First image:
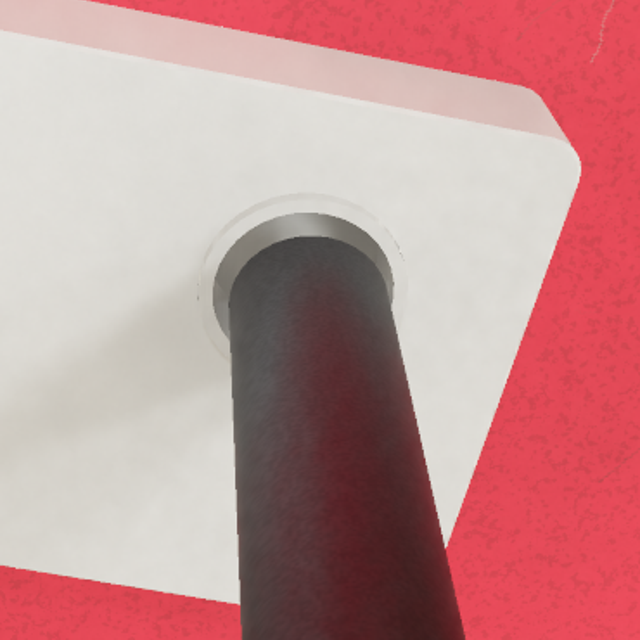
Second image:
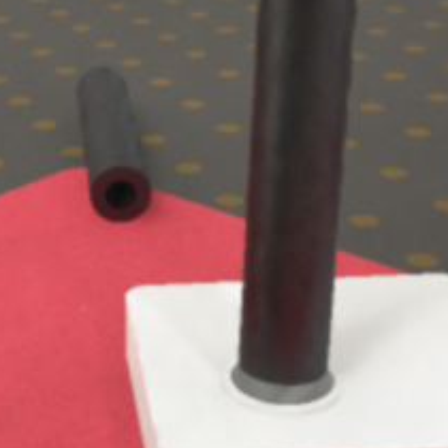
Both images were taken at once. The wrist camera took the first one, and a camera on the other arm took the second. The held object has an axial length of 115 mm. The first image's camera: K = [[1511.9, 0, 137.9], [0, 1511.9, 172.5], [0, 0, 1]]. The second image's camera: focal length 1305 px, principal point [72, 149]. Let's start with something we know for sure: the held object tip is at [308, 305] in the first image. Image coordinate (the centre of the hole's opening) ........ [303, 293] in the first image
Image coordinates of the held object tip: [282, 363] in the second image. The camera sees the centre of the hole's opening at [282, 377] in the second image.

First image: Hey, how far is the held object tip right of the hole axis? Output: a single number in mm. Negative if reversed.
0.4
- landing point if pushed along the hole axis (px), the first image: [305, 290]
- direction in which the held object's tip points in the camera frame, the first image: [0.03, -0.44, 0.90]
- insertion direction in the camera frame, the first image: [0.00, -0.42, 0.91]
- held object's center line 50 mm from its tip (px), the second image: [296, 161]
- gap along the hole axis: 4.1 mm
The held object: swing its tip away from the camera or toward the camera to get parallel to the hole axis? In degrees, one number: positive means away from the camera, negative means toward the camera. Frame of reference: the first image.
0.9
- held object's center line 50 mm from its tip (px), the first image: [341, 561]
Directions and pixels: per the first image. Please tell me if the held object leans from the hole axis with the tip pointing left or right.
right
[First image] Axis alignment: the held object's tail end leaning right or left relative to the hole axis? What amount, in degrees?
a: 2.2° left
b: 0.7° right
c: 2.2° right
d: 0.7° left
a
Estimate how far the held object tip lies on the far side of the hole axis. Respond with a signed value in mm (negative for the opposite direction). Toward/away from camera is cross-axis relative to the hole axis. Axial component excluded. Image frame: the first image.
-0.4
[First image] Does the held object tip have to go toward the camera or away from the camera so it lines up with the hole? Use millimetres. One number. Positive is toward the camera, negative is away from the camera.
-0.4
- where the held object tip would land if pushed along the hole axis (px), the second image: [282, 379]
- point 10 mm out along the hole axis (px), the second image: [283, 340]
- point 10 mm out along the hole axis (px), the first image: [310, 332]
